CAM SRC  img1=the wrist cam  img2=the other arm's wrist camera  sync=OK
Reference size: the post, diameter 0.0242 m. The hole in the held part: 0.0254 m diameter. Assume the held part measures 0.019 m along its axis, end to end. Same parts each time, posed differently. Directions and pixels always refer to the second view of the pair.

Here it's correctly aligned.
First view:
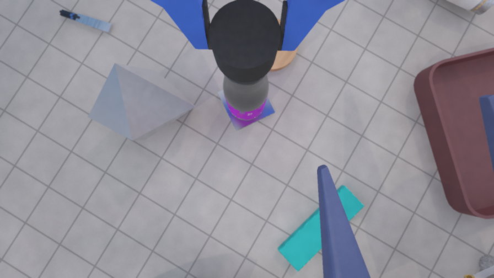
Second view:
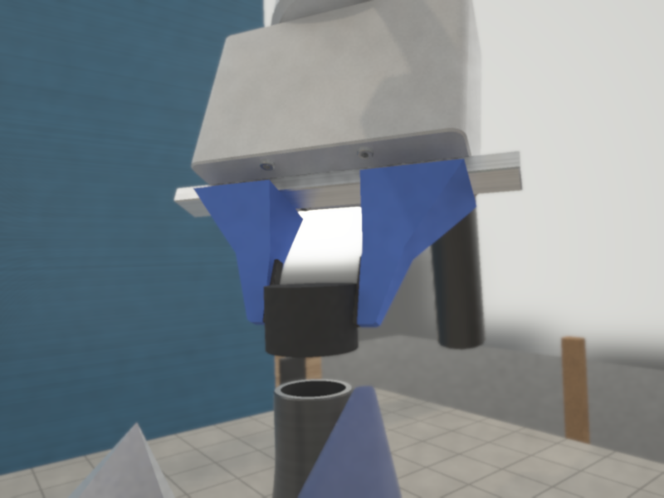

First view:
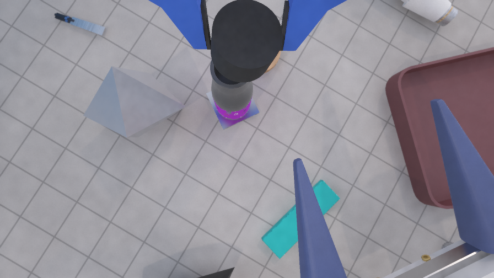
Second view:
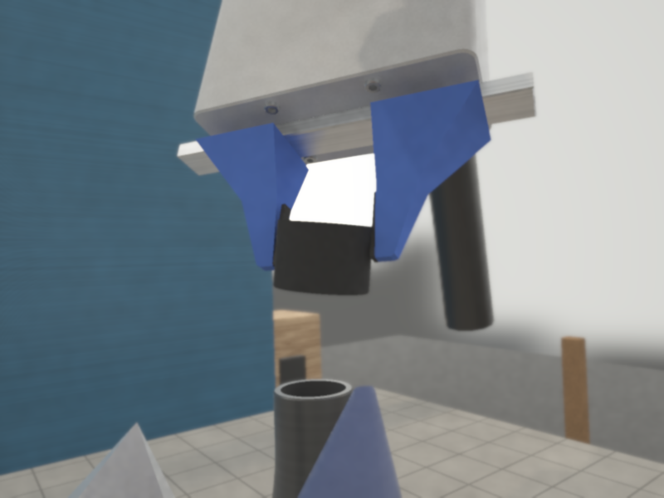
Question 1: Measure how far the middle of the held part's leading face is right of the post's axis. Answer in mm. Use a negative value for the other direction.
3
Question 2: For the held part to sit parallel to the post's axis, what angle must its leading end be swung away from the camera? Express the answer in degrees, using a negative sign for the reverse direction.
-3
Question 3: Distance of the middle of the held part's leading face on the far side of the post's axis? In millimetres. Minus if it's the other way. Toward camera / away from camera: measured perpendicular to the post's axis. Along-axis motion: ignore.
-5
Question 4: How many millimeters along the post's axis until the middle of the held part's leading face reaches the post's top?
30 mm
